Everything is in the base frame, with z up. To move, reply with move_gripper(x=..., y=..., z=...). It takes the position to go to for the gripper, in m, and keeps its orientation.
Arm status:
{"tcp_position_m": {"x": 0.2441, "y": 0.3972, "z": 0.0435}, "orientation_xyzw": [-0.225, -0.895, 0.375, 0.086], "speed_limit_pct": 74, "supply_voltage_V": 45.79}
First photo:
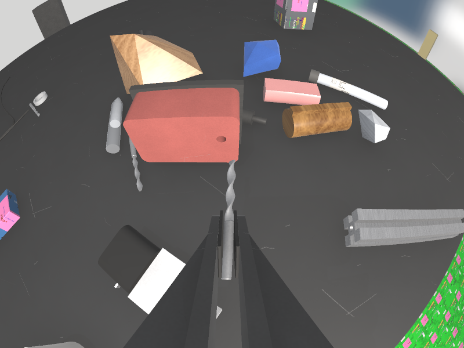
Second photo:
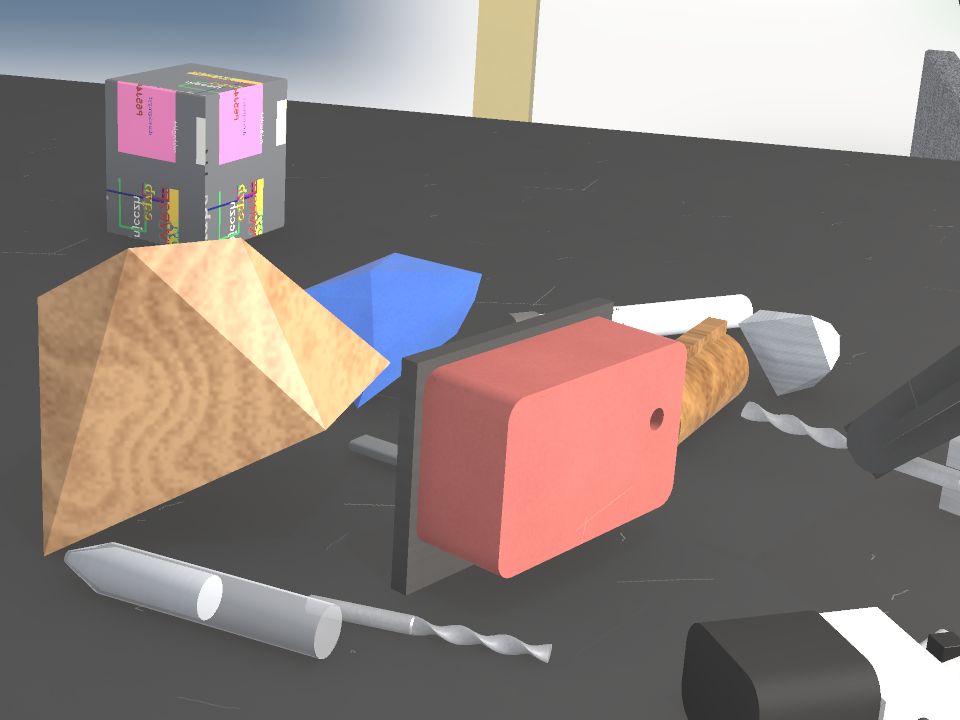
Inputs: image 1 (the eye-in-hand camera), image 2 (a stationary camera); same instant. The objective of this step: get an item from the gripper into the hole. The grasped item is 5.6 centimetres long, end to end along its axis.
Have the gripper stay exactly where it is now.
move_gripper(x=0.2441, y=0.3972, z=0.0435)
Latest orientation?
[-0.225, -0.895, 0.375, 0.086]
